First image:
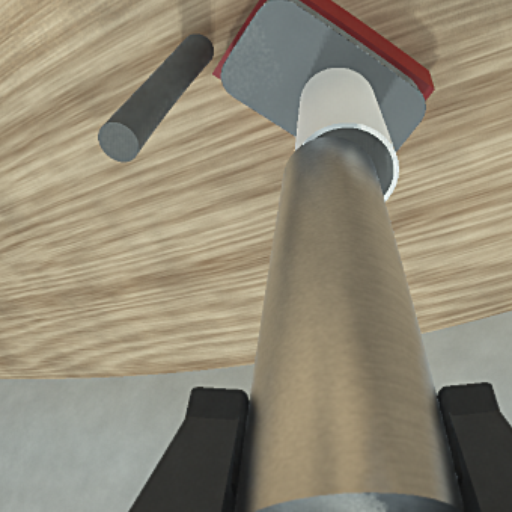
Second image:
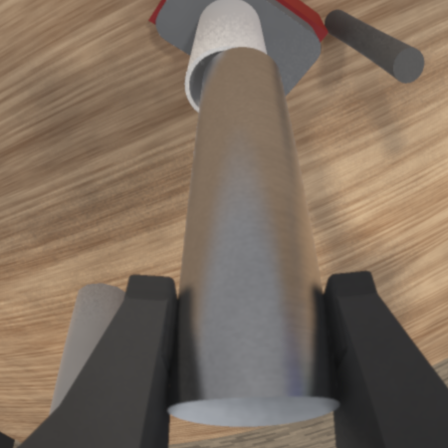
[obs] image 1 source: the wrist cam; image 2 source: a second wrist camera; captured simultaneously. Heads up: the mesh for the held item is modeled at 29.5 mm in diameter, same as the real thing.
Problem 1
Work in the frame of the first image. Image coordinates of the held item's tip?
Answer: (330, 181)
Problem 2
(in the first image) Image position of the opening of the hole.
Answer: (346, 172)
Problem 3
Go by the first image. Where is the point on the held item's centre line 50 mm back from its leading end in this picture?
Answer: (335, 273)
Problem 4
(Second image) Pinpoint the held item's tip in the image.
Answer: (242, 82)
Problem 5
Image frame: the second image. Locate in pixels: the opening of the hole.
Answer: (228, 86)
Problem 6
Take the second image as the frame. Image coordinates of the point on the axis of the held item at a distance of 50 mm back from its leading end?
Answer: (246, 176)
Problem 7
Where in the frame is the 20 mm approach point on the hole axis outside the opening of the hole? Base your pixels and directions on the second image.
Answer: (228, 114)
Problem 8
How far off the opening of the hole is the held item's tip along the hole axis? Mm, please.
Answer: 1 mm
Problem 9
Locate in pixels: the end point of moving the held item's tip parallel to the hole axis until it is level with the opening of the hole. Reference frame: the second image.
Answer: (241, 81)
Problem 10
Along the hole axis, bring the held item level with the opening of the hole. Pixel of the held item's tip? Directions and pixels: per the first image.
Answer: (329, 179)
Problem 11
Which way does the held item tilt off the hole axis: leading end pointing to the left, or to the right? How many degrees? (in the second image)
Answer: 0 degrees
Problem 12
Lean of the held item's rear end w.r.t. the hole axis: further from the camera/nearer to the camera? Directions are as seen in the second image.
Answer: further
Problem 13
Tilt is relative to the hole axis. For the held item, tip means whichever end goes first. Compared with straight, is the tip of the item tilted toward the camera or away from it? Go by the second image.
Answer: The tip is tilted 3° toward the camera.
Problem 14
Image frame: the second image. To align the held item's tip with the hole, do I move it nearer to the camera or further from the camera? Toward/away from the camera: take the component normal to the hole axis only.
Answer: further
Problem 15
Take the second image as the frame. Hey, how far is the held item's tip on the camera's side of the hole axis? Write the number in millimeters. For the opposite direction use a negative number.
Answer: 2
